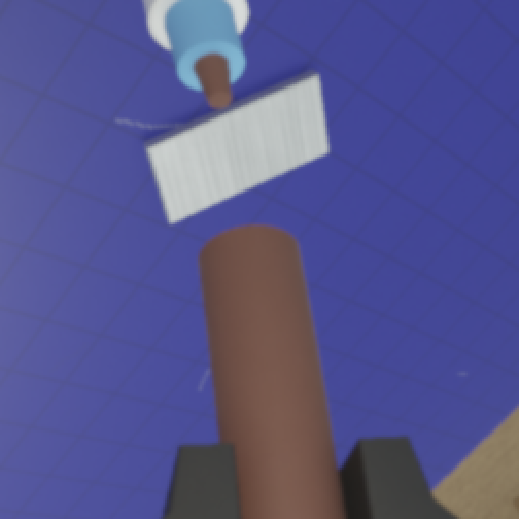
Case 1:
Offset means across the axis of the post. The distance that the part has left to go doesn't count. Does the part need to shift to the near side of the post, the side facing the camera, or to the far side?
near

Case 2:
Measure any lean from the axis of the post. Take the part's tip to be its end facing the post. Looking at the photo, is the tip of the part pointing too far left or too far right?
It's pointing too far right.

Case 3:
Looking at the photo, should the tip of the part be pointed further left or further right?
It should be pointed further left.
